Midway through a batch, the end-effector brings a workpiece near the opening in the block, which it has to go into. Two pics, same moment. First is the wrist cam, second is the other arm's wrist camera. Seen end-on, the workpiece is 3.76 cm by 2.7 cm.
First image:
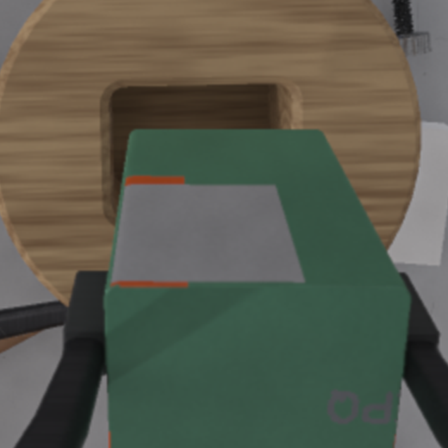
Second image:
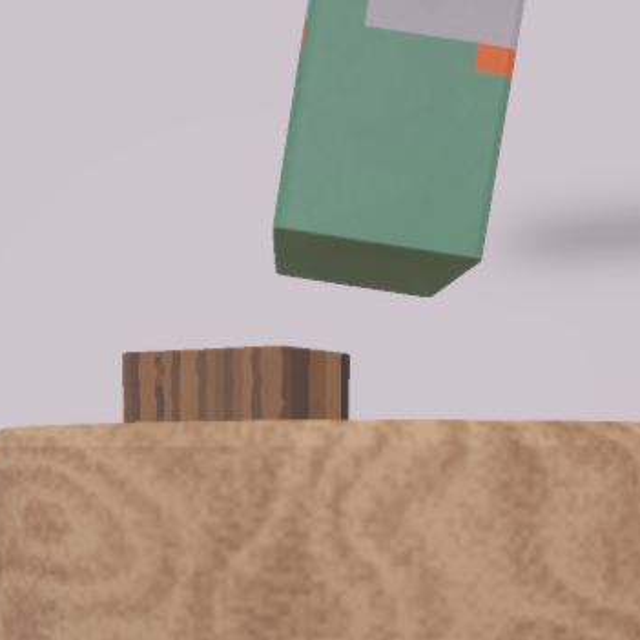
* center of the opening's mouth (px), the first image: [201, 154]
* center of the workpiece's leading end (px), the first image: [225, 193]
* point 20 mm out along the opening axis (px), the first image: [211, 176]
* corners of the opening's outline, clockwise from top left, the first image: [108, 88], [293, 84], [292, 217], [111, 222]
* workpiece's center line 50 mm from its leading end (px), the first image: [249, 348]
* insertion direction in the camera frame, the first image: [-0.03, -0.16, 0.99]
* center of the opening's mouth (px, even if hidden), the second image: [349, 431]
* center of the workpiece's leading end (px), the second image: [363, 268]
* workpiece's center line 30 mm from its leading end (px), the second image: [396, 65]
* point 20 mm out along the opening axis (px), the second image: [348, 293]
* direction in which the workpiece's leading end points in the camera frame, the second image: [-0.15, 0.99, 0.04]
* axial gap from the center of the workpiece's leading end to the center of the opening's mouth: 24 mm
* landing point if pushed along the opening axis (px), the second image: [364, 431]
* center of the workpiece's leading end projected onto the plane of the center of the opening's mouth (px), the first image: [212, 164]
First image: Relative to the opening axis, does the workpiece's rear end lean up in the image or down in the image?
down
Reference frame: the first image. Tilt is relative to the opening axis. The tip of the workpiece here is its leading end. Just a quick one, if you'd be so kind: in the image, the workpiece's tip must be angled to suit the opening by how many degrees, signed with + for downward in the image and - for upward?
+9.0°
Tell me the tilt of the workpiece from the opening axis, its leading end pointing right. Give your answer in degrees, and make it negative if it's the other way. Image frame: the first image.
3.2
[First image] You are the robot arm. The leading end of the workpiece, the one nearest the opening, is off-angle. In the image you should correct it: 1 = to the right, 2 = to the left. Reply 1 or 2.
2
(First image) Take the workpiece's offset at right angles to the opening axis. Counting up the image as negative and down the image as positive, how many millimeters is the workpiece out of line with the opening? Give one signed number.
+2 mm
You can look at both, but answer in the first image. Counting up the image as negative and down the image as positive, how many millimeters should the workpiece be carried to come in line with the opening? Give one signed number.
-2 mm
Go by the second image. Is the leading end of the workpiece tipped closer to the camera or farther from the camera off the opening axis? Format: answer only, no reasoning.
farther
